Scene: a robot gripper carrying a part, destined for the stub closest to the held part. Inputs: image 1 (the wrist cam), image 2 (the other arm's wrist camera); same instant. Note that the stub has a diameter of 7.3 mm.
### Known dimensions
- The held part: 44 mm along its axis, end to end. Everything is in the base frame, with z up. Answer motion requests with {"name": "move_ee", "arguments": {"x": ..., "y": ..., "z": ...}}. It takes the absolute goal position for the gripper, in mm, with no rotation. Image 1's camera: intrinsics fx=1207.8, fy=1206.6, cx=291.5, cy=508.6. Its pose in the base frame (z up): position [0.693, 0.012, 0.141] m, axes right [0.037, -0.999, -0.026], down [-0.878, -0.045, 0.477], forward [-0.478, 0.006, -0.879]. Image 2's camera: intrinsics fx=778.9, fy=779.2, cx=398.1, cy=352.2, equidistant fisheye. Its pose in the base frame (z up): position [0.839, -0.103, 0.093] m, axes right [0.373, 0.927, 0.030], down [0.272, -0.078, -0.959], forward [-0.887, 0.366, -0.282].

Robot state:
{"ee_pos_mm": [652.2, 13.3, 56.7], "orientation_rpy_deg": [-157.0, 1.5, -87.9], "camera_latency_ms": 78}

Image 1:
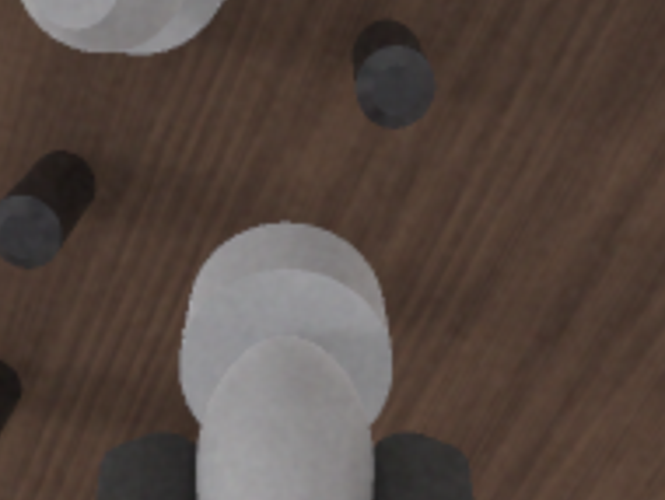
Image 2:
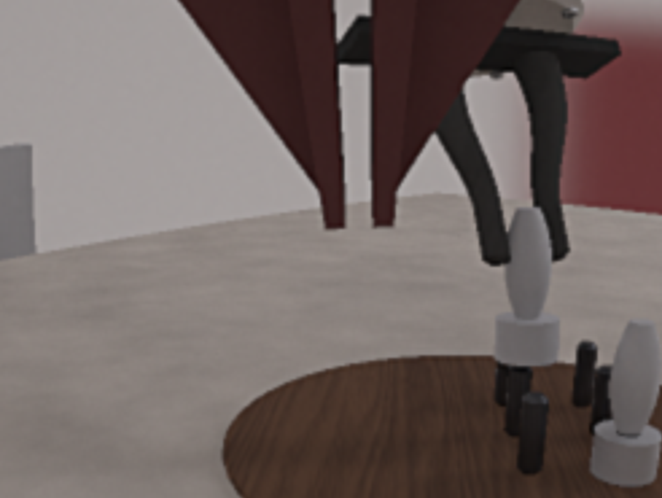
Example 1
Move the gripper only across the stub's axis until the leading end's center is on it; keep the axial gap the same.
{"name": "move_ee", "arguments": {"x": 647.9, "y": 14.2, "z": 56.7}}
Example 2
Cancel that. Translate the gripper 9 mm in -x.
{"name": "move_ee", "arguments": {"x": 643.2, "y": 13.3, "z": 56.7}}
